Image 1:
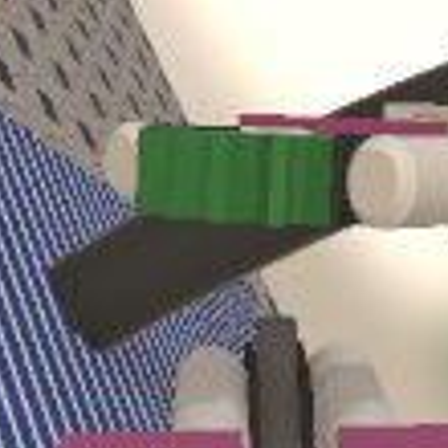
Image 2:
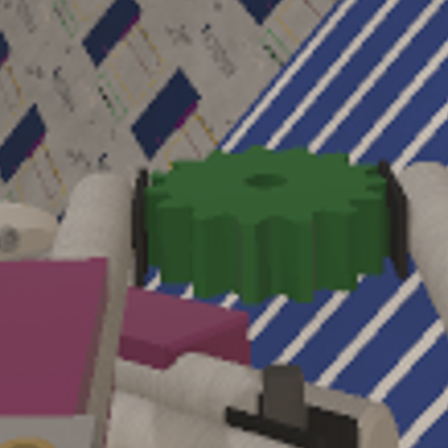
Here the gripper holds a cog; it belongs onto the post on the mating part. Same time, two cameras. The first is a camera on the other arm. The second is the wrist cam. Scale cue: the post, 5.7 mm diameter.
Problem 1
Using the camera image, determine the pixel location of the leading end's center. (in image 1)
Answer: [262, 213]

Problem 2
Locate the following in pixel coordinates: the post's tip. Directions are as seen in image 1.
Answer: [276, 321]

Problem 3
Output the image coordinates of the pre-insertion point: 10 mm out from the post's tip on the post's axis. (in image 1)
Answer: [274, 248]

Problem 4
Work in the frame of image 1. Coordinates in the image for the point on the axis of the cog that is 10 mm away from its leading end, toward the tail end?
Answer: [266, 136]

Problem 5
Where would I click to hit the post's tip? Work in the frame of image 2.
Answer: [282, 370]

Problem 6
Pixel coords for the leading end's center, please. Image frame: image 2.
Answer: [267, 254]

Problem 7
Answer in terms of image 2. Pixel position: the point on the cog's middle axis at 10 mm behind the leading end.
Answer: [265, 183]

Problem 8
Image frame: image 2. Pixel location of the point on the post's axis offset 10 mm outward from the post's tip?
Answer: [276, 297]

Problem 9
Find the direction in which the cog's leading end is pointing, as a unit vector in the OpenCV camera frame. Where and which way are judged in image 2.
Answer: [0.04, 0.98, 0.17]

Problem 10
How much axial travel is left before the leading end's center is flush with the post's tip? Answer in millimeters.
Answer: 15.2 mm

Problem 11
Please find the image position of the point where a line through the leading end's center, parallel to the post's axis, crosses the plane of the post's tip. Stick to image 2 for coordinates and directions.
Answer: [275, 363]

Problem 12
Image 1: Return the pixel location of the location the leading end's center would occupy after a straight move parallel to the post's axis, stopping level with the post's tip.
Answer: [265, 326]

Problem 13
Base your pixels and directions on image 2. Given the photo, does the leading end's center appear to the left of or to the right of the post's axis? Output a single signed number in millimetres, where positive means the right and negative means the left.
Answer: -0.8

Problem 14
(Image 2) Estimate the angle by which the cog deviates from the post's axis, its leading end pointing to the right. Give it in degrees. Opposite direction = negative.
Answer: -2

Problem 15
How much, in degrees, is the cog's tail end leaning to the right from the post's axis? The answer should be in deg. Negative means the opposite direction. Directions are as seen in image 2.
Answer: 2

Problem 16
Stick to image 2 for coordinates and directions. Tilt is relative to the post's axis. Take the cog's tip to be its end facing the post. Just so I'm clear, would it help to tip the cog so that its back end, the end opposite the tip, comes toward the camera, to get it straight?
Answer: No

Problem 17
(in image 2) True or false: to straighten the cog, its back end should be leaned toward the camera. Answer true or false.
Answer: false

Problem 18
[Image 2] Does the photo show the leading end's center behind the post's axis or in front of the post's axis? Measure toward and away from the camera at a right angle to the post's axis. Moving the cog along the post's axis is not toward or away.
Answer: Behind

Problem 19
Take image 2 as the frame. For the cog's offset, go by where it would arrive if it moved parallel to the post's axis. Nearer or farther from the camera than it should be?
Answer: farther

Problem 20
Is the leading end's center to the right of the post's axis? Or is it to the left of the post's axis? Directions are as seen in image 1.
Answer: Left

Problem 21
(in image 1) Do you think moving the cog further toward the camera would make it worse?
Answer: Yes
